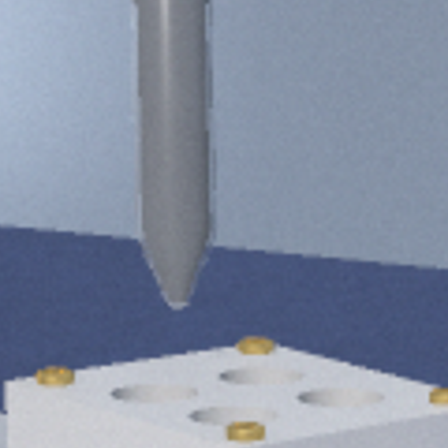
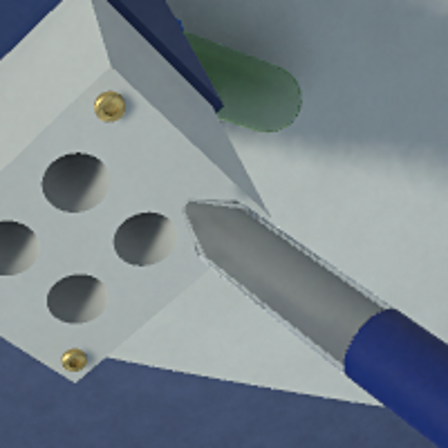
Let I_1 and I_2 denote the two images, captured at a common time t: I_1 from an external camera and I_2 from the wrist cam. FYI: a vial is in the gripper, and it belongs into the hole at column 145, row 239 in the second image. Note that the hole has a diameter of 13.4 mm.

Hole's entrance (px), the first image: (261, 376)
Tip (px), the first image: (177, 305)
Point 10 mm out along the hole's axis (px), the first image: (260, 313)
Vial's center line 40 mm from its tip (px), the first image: (172, 58)
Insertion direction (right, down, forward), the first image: [-0.03, 0.96, 0.28]
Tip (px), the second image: (188, 206)
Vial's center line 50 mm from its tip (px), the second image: (375, 345)
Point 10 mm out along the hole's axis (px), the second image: (154, 268)
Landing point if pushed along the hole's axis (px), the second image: (177, 179)
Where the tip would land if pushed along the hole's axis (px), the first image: (179, 366)
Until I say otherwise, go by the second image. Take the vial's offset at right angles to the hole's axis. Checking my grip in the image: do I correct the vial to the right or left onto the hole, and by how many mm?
Left, 10.1 mm
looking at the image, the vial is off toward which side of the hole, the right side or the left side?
the right side
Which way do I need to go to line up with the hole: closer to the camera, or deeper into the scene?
Deeper into the scene.
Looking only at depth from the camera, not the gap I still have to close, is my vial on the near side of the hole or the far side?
It's on the near side.
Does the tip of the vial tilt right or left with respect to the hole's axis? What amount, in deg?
Left, 22 degrees
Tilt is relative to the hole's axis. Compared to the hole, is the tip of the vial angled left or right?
Left.
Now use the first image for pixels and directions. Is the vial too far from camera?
Yes
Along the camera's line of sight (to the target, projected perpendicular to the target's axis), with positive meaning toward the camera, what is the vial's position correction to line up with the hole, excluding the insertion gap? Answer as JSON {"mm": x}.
{"mm": 8.1}
